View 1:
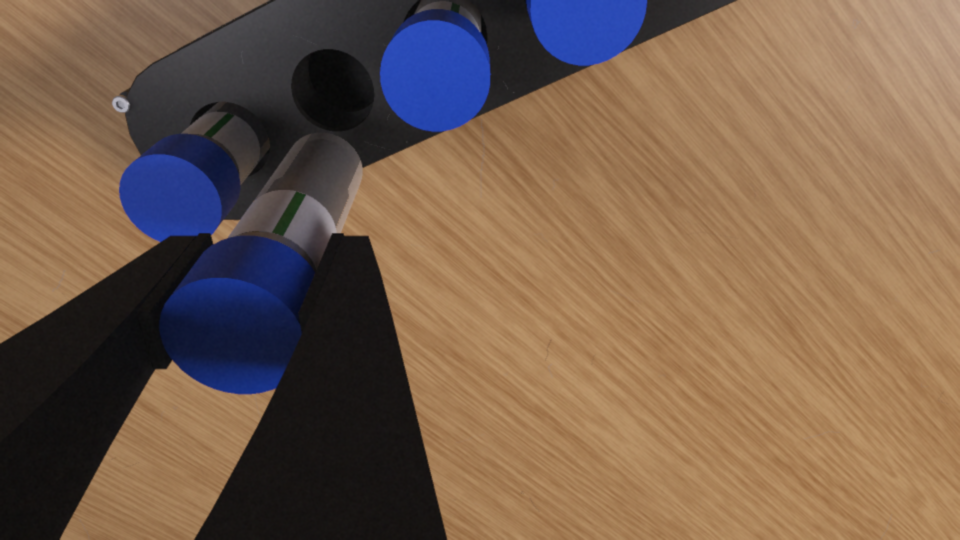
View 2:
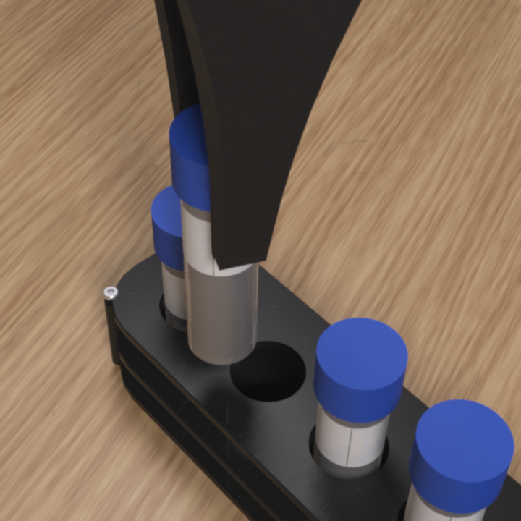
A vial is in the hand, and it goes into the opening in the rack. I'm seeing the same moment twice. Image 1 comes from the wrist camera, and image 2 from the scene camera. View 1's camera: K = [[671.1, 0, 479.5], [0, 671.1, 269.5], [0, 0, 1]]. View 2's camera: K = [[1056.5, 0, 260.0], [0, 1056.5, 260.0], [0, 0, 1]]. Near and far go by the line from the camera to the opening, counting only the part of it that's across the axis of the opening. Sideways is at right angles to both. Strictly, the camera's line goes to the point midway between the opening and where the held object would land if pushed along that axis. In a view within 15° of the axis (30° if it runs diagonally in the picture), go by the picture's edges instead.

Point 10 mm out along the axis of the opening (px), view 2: (268, 350)
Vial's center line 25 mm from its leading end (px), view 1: (304, 207)
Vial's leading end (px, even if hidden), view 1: (325, 167)
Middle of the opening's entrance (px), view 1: (332, 91)
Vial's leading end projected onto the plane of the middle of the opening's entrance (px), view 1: (340, 140)
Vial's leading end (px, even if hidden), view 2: (222, 339)
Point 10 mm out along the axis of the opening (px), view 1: (325, 101)
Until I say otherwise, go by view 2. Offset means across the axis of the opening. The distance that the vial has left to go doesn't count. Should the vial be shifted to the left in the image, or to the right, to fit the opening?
It should be shifted to the right.
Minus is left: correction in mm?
13.4 mm
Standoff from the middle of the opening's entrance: 20.5 mm
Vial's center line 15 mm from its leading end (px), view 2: (221, 304)
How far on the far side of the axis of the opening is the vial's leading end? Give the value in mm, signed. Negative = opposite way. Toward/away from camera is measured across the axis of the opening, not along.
-4.6
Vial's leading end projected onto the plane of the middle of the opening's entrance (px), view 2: (222, 382)
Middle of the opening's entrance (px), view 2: (268, 370)
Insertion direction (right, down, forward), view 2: [-0.02, 0.68, 0.73]
